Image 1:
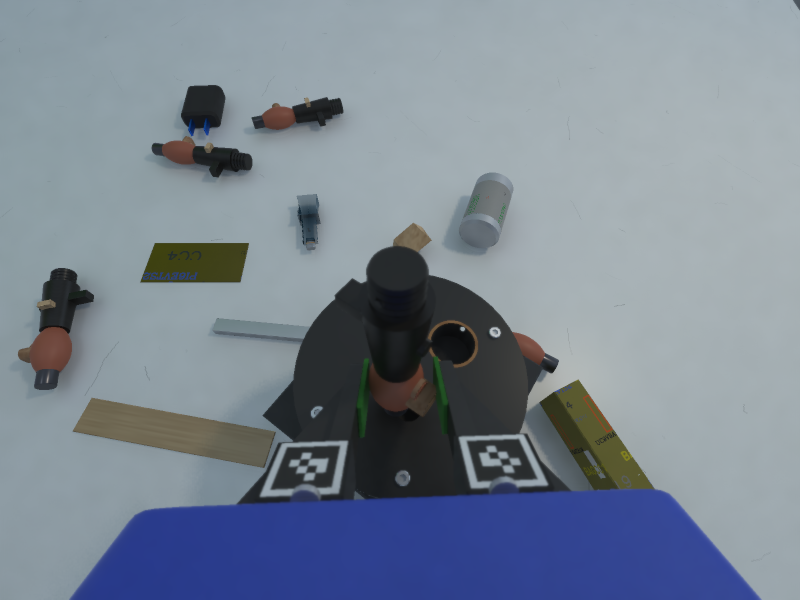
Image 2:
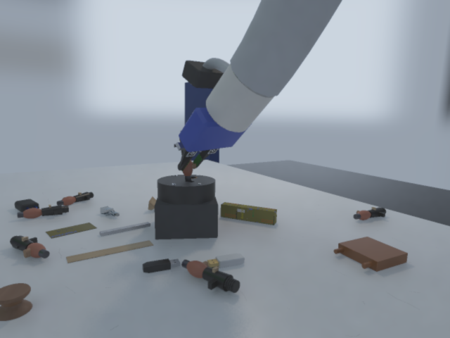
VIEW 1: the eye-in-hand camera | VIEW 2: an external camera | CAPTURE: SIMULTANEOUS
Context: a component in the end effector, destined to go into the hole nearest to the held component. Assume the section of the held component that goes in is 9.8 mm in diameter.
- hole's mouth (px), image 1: (408, 408)
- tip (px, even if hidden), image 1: (395, 404)
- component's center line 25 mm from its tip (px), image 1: (396, 377)
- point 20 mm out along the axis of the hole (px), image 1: (410, 394)
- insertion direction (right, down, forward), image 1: [-0.03, 0.48, 0.88]
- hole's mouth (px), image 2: (191, 181)
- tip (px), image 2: (188, 181)
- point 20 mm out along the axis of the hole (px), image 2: (191, 169)
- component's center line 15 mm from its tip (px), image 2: (187, 171)
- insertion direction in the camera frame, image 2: [-0.02, 0.98, 0.18]
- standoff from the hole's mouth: 0.001 m
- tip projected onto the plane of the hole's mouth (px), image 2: (188, 181)
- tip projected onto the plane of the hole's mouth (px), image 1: (395, 404)
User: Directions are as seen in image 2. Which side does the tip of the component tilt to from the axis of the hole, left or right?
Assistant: right
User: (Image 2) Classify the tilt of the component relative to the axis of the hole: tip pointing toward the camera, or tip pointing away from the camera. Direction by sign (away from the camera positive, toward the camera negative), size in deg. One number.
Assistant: -5
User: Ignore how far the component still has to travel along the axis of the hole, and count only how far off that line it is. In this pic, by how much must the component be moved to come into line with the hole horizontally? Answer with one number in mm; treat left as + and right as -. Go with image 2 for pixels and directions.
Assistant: -5 mm
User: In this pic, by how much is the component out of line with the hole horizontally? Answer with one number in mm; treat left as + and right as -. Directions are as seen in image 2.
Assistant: +5 mm
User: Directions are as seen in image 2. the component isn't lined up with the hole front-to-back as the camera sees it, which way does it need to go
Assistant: back, away from the camera
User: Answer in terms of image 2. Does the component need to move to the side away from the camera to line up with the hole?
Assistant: Yes
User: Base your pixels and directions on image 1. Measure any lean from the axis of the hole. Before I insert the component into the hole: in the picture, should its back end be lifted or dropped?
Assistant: Dropped
